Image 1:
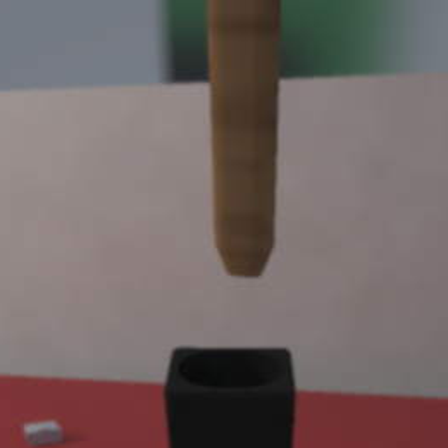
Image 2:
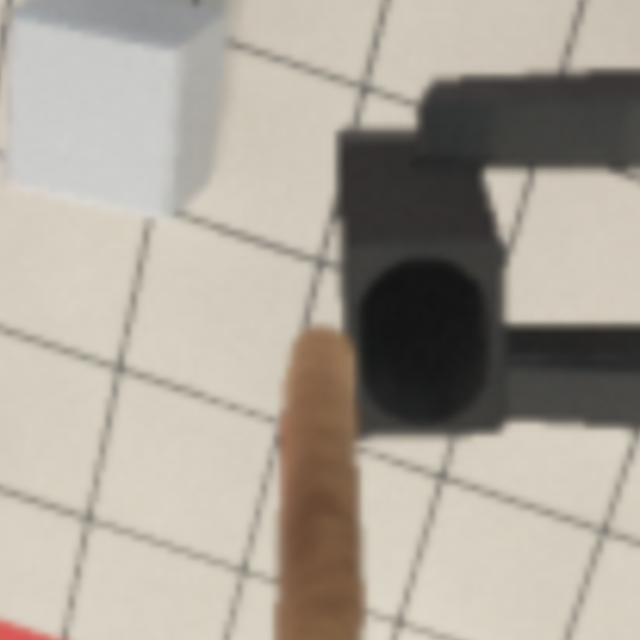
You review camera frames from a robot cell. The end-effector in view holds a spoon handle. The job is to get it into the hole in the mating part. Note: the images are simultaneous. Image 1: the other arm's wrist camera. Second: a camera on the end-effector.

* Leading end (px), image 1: [244, 273]
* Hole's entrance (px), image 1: [230, 368]
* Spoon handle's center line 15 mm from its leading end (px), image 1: [244, 155]
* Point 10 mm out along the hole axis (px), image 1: [229, 298]
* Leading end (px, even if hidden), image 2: [317, 359]
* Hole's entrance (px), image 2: [424, 342]
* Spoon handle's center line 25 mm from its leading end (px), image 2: [317, 463]
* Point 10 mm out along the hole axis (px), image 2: [429, 377]
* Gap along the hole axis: 0.0103 m
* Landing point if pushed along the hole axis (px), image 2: [316, 323]
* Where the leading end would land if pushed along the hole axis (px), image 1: [244, 340]
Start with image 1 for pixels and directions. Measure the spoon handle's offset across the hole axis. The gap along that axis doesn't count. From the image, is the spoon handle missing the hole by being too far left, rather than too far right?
No
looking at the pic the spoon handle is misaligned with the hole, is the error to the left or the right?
to the right
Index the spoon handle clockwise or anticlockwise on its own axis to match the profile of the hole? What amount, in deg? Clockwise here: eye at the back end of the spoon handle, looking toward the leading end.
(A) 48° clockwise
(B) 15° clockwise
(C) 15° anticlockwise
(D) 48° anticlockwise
C
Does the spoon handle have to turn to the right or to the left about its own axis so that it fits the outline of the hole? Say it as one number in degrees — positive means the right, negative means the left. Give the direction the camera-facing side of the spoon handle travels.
+15
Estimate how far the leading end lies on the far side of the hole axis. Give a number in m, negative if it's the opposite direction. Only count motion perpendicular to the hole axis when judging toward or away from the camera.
+0.0094
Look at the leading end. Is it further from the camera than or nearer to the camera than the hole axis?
Further
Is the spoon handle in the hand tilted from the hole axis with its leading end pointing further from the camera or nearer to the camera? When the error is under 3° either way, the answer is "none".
none
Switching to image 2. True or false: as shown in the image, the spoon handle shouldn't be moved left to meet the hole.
True
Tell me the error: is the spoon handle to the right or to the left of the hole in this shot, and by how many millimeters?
To the left, 9.4 millimeters
